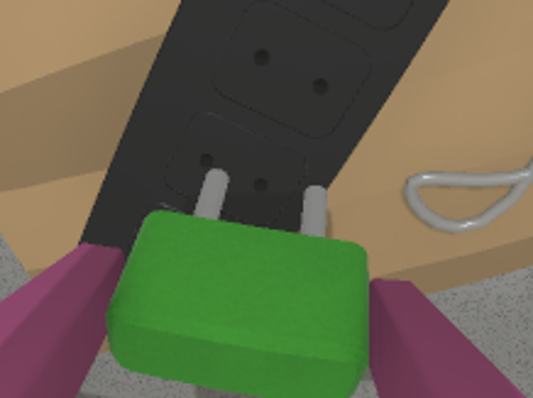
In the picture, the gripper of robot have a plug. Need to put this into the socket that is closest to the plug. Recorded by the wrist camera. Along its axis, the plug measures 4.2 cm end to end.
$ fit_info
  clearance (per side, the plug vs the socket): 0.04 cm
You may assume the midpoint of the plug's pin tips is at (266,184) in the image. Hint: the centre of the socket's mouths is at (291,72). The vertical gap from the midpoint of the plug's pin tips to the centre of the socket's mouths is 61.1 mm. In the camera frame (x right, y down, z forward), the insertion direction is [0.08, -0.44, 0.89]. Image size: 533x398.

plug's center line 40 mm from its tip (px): (233,359)
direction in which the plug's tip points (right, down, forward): [0.14, -0.52, 0.84]
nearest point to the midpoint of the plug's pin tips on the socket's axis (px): (286,193)
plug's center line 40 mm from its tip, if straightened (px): (250,345)
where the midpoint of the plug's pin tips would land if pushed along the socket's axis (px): (278,66)
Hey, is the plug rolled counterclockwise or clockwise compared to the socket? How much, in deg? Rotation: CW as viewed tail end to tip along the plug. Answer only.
counterclockwise, 20°
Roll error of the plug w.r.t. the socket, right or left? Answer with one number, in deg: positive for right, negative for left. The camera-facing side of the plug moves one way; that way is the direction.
-20
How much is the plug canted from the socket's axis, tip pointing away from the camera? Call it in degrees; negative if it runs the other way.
-5
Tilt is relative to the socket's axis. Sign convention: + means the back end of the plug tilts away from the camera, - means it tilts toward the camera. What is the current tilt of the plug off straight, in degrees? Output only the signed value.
+5
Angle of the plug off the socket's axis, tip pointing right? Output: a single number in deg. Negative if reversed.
+3
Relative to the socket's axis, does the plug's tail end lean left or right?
left
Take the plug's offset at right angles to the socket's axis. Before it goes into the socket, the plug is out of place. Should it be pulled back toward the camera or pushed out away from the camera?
Pushed out
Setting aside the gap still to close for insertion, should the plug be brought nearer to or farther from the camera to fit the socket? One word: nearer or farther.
farther
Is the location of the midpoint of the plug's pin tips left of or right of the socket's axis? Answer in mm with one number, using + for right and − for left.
-3.7
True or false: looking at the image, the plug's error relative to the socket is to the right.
False
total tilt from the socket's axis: 6°
